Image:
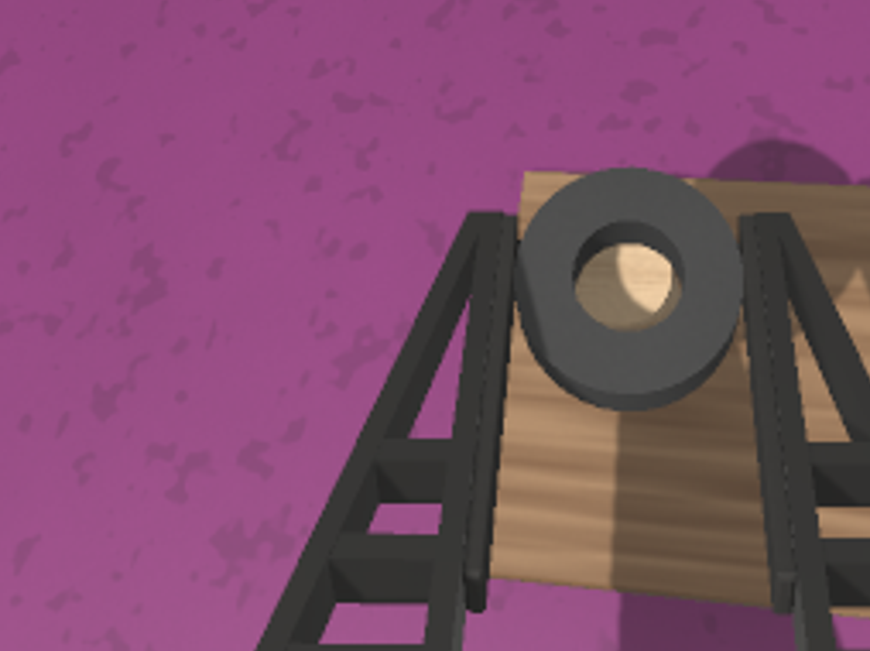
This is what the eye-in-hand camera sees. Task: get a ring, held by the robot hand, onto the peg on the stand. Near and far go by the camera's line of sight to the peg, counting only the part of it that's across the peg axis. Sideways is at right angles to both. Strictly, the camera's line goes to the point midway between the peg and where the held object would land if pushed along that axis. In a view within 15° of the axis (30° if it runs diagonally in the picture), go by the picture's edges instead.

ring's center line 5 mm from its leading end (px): (628, 279)
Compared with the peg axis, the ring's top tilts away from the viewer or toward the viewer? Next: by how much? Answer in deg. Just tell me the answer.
toward, 3.3°
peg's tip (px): (622, 275)
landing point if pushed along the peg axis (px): (631, 302)
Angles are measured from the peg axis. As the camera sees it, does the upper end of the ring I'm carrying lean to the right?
Yes
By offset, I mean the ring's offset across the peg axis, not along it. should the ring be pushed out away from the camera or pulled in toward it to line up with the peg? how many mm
pushed out away from the camera, 3 mm
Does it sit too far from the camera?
No.
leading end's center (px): (628, 296)
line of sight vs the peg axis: 21.6°
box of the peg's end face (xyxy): [573, 227, 671, 325]
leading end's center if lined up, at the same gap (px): (620, 269)
